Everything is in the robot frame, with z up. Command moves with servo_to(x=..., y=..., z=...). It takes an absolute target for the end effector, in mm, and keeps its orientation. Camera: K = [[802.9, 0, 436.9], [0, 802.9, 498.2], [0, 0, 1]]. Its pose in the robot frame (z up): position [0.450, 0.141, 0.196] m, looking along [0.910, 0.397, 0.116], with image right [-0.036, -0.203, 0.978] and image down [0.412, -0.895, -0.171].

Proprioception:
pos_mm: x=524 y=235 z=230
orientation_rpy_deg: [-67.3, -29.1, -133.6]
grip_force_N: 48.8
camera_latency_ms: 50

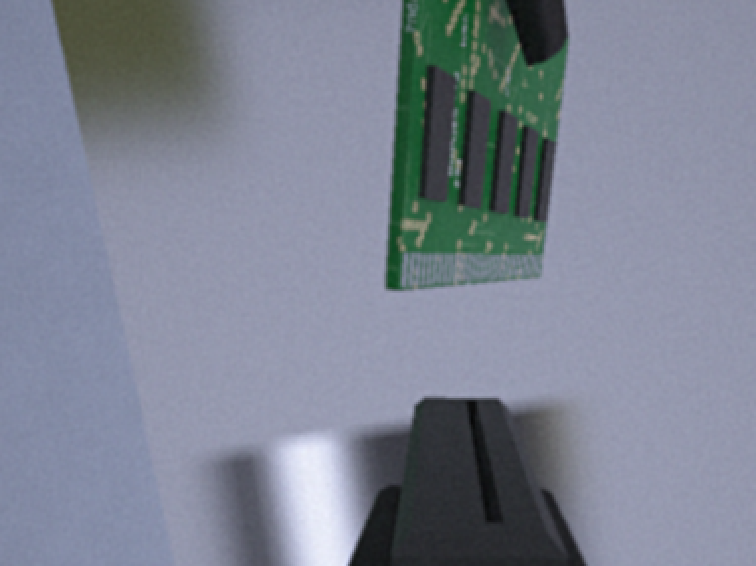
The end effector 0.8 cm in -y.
servo_to(x=524, y=227, z=230)
